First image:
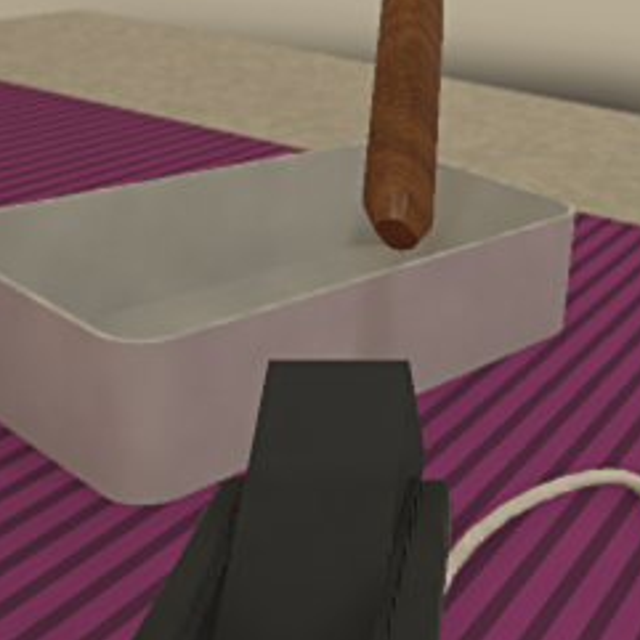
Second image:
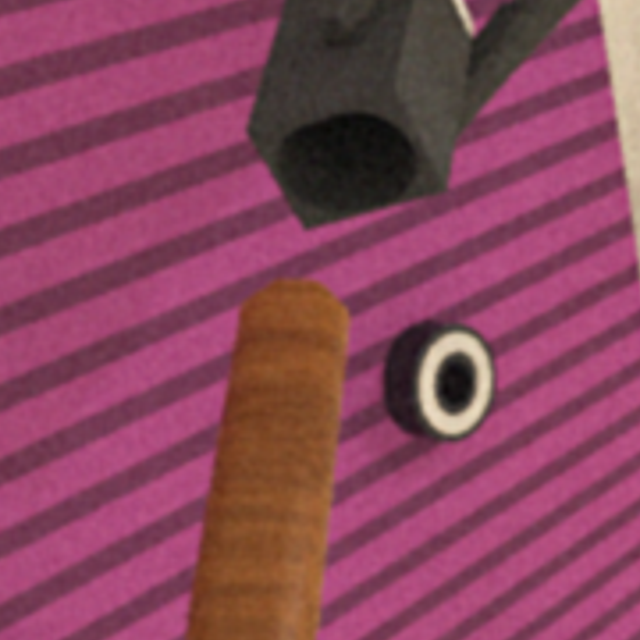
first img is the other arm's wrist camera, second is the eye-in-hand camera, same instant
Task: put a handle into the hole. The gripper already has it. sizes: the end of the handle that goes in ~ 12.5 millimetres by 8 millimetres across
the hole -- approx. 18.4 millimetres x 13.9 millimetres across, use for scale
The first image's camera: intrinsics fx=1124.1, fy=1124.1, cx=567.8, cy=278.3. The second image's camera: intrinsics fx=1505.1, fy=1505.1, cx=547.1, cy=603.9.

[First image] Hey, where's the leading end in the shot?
(396, 235)

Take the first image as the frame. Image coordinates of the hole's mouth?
(351, 405)

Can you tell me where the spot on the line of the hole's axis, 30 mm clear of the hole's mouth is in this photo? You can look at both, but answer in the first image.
(376, 224)

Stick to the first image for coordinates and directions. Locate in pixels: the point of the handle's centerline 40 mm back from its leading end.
(411, 36)

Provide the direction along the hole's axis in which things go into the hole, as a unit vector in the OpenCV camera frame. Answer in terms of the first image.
[0.00, 0.78, -0.63]

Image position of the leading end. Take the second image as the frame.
(298, 295)

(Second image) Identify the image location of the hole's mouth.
(347, 163)

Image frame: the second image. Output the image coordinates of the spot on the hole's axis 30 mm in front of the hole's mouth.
(310, 322)

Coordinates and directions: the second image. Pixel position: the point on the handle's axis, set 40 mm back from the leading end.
(260, 565)

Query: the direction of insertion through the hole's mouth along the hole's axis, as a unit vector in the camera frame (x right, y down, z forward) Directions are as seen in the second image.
[0.06, -0.79, 0.61]

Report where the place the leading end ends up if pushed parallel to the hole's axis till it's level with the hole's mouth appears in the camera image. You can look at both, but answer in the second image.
(334, 146)

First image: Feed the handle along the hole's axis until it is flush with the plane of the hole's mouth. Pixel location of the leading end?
(375, 407)

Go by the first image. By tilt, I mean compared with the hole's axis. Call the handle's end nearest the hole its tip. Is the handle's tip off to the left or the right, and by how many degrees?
The right, 2°

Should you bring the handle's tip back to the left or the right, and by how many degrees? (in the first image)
The left, 2°

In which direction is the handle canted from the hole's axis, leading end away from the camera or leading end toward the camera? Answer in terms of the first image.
Away

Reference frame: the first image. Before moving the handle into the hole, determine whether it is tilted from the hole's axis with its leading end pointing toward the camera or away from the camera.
Away

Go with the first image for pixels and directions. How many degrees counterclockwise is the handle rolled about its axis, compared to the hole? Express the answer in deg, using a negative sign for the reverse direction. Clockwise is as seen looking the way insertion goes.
-21

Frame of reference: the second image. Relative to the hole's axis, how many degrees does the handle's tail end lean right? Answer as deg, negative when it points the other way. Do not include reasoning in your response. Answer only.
4

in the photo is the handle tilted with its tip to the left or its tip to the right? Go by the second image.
left
